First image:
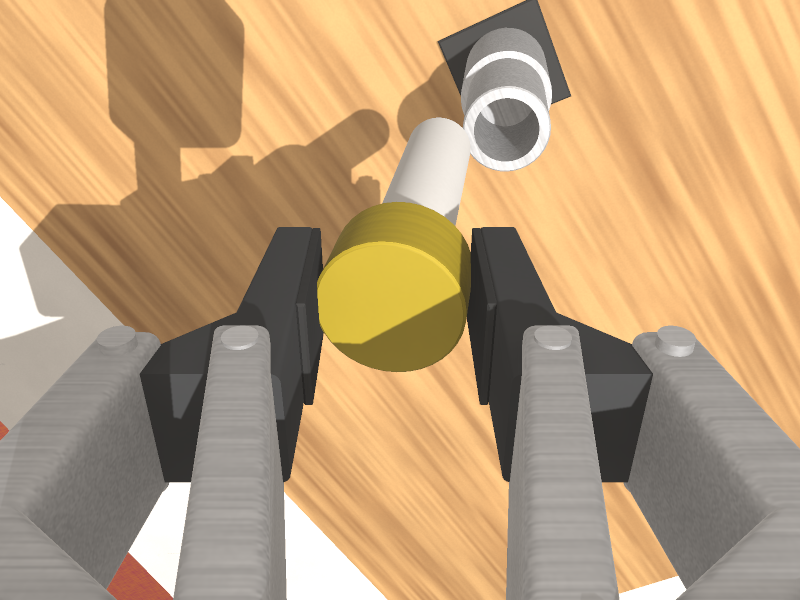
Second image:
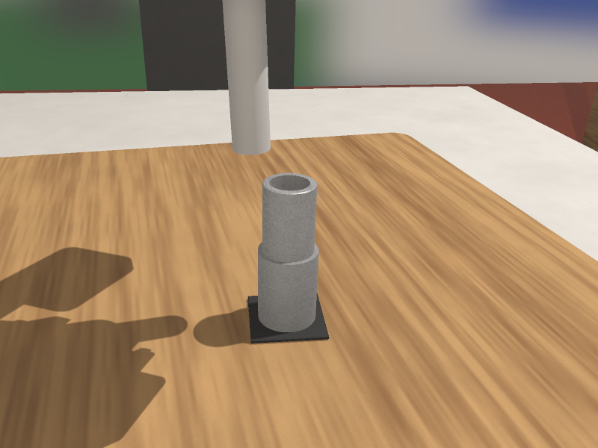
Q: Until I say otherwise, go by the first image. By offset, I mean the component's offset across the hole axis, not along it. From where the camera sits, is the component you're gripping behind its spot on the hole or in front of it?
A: Behind

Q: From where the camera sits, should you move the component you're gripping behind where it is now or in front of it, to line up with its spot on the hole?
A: In front

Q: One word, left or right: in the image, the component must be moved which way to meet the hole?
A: right

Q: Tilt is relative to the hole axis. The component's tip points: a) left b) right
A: b

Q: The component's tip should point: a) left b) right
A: a

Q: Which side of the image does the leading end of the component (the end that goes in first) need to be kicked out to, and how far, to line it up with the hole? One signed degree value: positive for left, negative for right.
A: 2°
